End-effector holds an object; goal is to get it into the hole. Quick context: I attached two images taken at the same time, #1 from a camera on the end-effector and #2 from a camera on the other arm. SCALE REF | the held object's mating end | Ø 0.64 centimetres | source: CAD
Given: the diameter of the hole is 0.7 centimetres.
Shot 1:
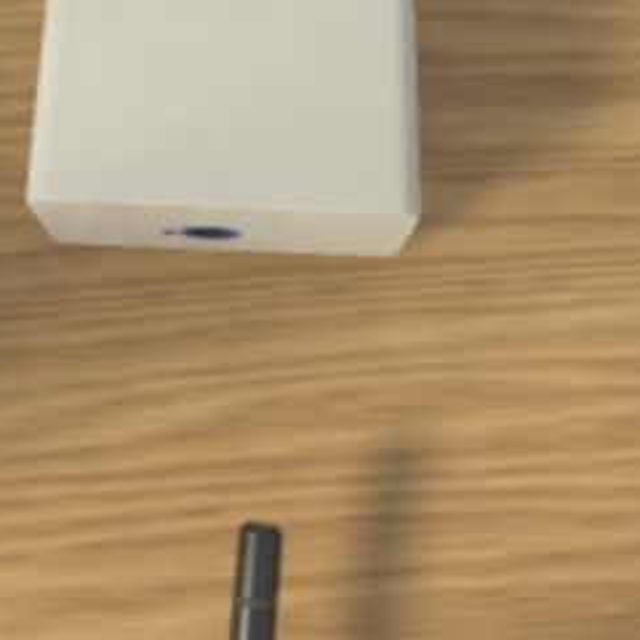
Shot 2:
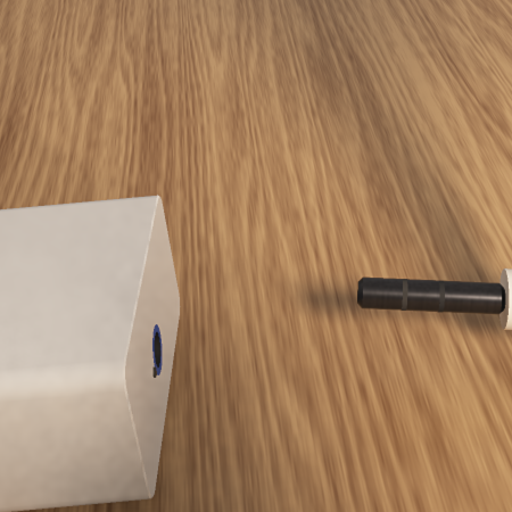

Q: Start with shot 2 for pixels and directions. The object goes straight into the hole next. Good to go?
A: No. Swing the object's rear end 8 degrees up in the image, pivoting on its tip. Shift the object 7.6 mm down in the image and 5.3 mm toward the camera. Then guide it straight in.
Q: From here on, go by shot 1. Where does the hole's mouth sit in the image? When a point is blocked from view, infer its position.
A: (209, 232)
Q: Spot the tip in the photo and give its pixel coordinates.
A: (261, 523)
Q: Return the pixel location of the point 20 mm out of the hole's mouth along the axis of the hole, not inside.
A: (204, 367)
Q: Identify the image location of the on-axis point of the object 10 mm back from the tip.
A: (255, 602)
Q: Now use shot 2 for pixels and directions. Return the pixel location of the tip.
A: (357, 292)
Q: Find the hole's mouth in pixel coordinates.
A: (157, 349)
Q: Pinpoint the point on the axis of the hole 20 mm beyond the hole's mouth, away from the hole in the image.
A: (257, 340)
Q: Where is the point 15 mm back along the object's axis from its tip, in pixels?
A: (430, 295)
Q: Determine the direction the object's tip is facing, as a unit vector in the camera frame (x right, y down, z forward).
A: [-1.00, -0.04, 0.00]
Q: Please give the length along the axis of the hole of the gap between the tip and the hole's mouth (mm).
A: 40.6
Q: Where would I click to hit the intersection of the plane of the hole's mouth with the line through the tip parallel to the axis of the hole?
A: (160, 310)
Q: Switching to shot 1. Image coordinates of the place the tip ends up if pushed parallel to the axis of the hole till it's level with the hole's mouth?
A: (267, 231)
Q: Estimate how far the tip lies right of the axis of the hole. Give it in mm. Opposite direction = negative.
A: +8.9
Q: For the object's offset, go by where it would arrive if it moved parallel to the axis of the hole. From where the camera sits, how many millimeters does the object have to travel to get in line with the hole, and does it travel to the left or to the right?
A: 8.9 mm, to the left
